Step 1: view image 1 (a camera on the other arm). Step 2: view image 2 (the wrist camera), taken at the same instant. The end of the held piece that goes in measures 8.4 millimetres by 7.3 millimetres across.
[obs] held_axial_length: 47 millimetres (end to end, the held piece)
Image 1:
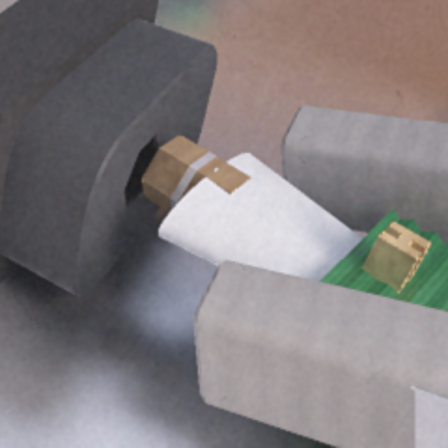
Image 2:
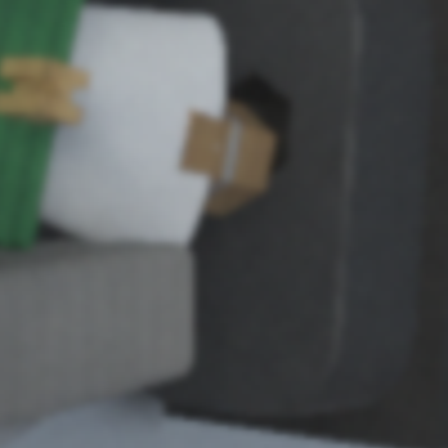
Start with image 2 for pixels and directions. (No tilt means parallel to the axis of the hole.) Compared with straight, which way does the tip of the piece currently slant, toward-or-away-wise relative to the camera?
Toward the camera
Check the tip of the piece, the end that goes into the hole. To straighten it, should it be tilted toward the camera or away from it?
Away from it
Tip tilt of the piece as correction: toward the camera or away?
As correction, the tip should be tilted 5° away from the camera.
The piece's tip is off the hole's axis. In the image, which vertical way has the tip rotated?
Down
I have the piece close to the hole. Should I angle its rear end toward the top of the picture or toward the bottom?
Bottom
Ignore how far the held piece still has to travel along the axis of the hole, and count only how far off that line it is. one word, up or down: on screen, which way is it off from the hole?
down
